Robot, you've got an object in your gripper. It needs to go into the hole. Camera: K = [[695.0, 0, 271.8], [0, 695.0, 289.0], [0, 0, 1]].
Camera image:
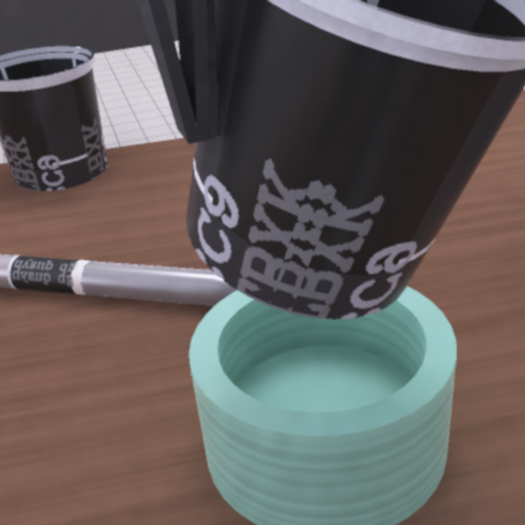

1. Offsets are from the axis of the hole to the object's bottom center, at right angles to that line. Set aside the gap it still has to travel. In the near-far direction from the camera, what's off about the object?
It's too near the camera.

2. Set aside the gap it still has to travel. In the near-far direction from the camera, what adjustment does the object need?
Move it farther from the camera.

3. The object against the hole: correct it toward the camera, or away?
away

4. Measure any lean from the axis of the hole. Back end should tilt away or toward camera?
away

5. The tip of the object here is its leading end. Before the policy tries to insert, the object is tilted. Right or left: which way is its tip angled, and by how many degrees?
Left, 18.4 degrees

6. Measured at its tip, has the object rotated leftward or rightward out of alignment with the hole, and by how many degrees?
Leftward, 18.4°

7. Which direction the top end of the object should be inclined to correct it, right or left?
It should be inclined to the left.

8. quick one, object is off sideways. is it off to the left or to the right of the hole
to the left
